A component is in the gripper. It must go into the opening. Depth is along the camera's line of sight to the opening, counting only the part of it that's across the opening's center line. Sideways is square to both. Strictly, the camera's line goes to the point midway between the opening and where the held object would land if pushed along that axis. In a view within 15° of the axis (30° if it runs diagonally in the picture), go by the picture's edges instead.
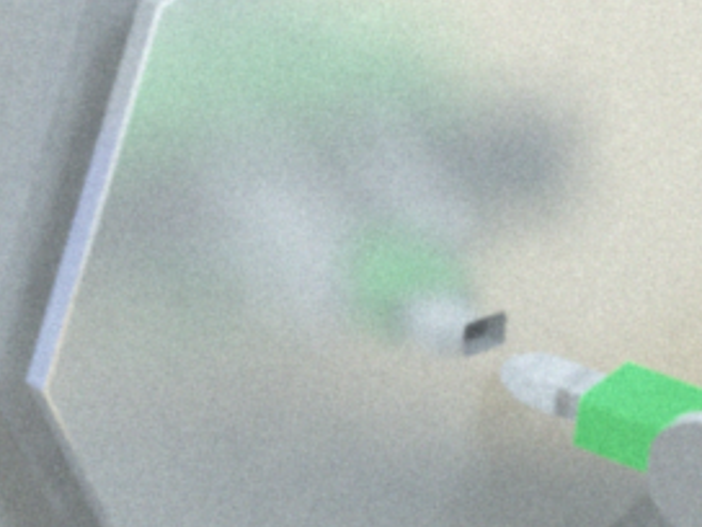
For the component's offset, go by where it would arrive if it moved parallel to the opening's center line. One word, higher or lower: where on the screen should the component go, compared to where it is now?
higher
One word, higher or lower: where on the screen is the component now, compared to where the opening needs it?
lower
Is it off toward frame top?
No
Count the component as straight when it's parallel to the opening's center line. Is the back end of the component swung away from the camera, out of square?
Yes
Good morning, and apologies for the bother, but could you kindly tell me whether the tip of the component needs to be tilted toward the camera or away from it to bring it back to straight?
Away
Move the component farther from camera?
No
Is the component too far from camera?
Yes
